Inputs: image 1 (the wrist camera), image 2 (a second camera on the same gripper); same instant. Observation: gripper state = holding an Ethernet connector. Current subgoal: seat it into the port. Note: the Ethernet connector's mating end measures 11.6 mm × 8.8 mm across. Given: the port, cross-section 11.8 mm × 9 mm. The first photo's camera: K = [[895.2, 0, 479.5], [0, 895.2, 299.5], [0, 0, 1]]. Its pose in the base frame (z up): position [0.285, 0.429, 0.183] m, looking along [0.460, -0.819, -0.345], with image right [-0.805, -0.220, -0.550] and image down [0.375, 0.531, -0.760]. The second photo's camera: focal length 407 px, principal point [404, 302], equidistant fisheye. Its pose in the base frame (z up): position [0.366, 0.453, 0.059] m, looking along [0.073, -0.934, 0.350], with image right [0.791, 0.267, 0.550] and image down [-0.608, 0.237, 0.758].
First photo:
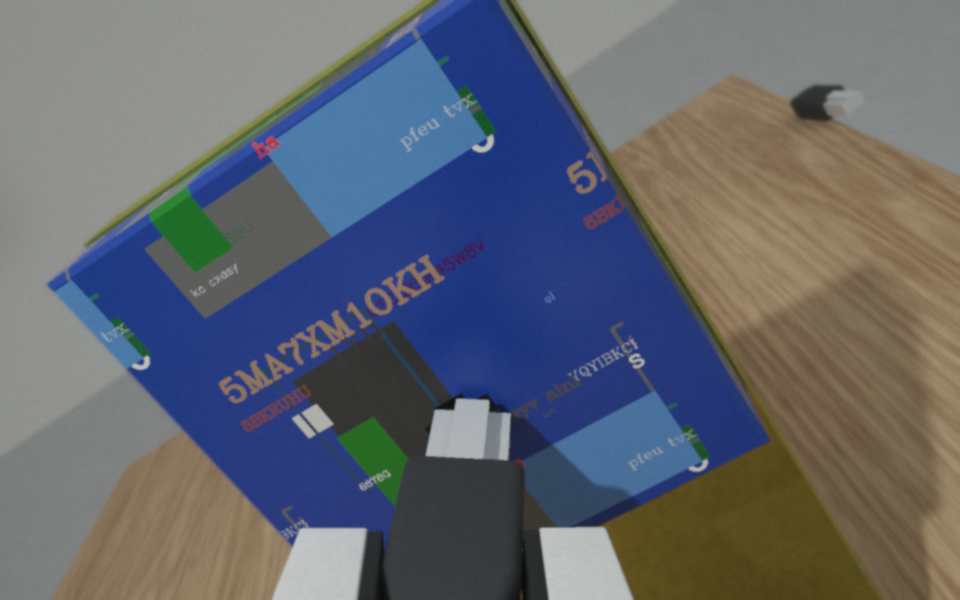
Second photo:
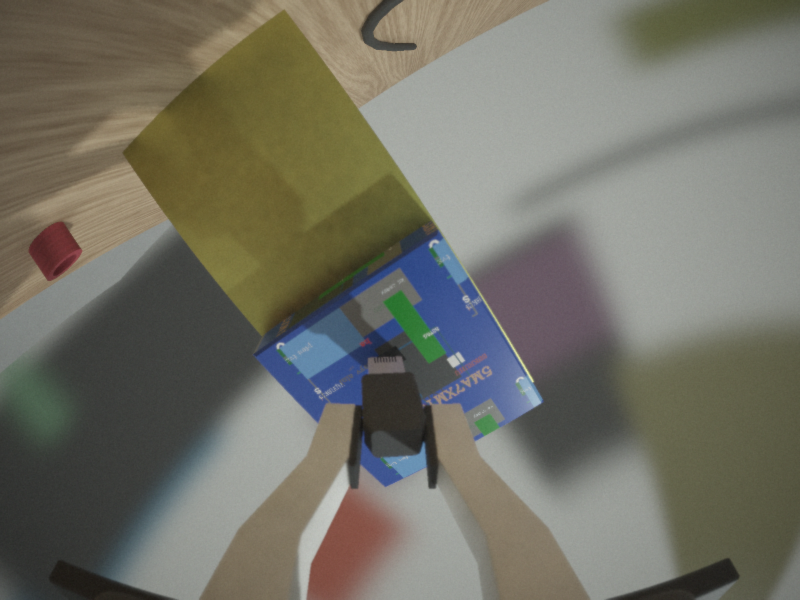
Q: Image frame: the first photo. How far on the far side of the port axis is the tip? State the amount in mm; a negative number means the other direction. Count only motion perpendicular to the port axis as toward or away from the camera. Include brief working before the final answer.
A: The first photo: tip at [472, 428], port at [467, 426]
The second photo: tip at [384, 365], port at [387, 361]
Let g be the gap along the axis, d the offset away from the first photo's camera, and s the offset to the right in the first photo
s ≈ 0.8 mm
In the first photo it looks 0.3 mm out along the axis: 0.55 g + 0.84 d = 0.3
In the second photo it looks 1.4 mm out along the axis: 0.51 g - 0.86 d - 0.07 s = 1.4
Solving: g = 1.6 mm, d = -0.7 mm
Final answer: -0.7
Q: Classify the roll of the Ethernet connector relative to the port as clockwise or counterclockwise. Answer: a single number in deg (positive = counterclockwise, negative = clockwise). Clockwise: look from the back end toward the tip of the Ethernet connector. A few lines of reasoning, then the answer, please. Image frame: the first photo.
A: Across its tip, its midline runs from [435, 426] to [509, 430]
Matched to the port, that would run from [442, 444] to [503, 412]
So it's rolled about 34° clockwise
Final answer: -34
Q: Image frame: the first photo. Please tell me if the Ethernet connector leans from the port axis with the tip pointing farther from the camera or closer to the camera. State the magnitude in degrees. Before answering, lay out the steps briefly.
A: If it were straight, the Ethernet connector would be seen about 33° from end-on
It's seen about 35° from end-on
Its back end leans 35 - 33 = 2° farther from the camera, so its tip points closer to the camera
Final answer: 2° closer
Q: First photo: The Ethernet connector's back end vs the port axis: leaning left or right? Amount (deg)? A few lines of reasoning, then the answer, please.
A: Tip at [472, 428]
30 mm back along its center line: [454, 566]
If it were straight, that would be at [466, 561]
The difference has a component of 11.0 px left
At about 7.98 px/mm, that's 11.0 / 7.98 = 1.4 mm
Its back end leans asin(1.4 / 30) = 3° that way, so its tip points right
Final answer: 3° left
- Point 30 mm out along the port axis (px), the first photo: [460, 556]
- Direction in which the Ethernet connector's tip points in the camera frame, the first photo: [0.07, -0.45, 0.89]
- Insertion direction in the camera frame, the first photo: [0.02, -0.42, 0.91]
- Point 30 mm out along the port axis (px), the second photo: [390, 413]
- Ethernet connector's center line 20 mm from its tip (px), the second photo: [389, 397]
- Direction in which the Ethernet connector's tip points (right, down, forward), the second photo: [-0.12, -0.35, 0.93]
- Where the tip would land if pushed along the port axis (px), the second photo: [384, 362]
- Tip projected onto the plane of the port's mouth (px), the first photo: [472, 422]
